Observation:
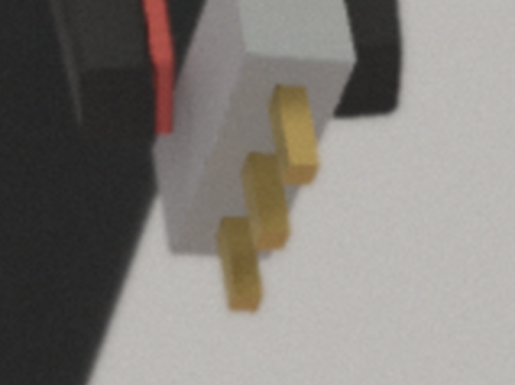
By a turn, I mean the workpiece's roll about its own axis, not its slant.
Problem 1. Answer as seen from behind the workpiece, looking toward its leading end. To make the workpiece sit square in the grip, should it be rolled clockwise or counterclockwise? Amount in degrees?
clockwise, 15 degrees
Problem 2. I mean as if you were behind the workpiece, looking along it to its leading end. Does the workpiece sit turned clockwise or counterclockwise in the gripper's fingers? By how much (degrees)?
counterclockwise, 15 degrees
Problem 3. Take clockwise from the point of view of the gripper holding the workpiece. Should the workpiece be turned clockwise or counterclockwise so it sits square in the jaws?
clockwise
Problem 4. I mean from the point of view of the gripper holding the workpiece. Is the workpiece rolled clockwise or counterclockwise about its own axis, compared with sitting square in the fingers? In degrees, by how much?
counterclockwise, 15 degrees
